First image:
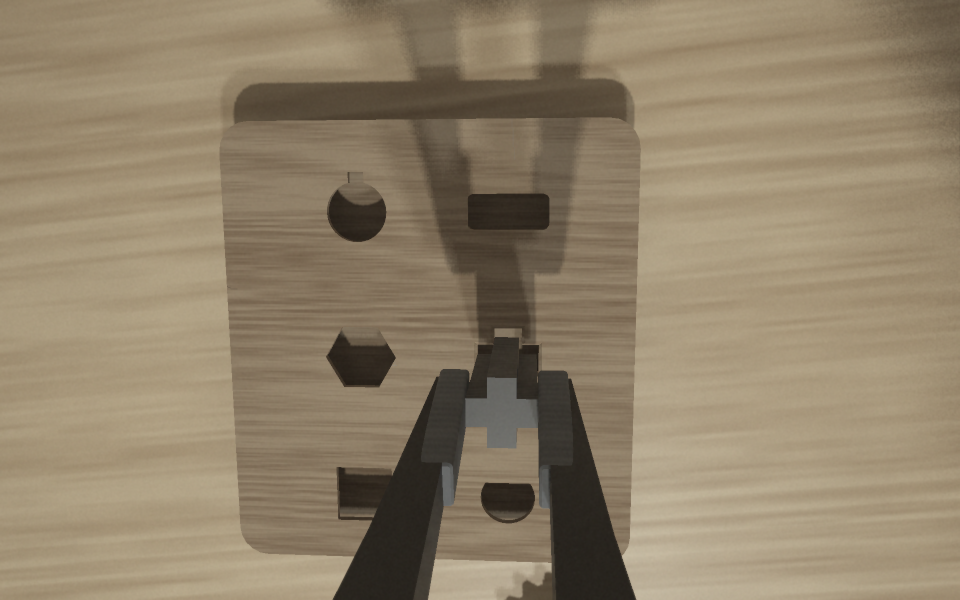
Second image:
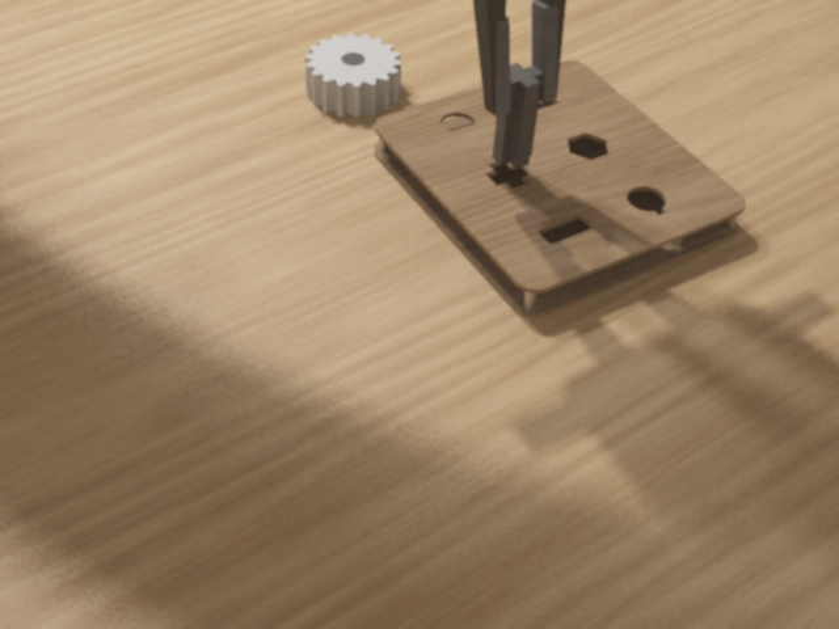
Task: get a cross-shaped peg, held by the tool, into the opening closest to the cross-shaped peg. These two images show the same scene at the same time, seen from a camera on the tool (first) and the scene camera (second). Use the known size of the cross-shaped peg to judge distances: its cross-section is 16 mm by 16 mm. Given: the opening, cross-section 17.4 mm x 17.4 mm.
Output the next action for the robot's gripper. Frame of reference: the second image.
It's lined up and straight, so push it straight in.
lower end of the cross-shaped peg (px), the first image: (506, 366)
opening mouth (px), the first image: (507, 359)
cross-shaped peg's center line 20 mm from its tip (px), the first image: (504, 386)
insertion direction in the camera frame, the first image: [0.07, -0.16, 0.98]
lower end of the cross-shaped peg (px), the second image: (512, 156)
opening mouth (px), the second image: (509, 173)
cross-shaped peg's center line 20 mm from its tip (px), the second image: (516, 117)
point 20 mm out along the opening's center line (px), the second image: (513, 135)
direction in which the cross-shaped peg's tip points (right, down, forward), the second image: [-0.04, 0.71, 0.70]
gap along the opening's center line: 9.3 mm
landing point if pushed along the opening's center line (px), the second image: (509, 173)
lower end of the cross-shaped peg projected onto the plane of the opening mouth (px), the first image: (507, 357)
